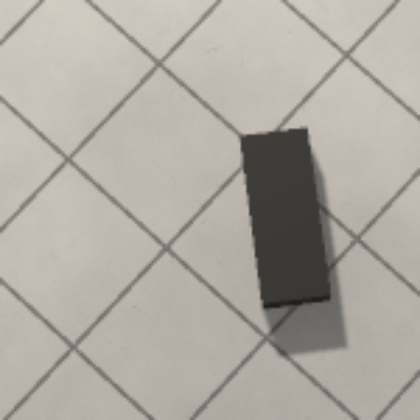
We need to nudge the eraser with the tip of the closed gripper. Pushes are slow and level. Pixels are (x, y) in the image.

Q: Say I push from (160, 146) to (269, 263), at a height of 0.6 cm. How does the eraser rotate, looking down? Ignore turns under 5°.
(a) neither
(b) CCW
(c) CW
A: b
